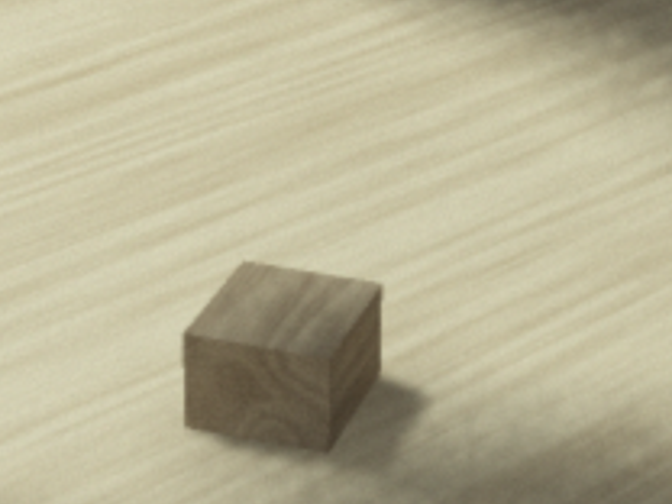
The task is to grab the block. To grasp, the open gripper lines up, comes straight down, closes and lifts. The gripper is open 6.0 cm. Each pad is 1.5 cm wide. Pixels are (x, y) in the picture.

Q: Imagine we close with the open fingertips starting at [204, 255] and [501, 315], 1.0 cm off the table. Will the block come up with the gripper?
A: No
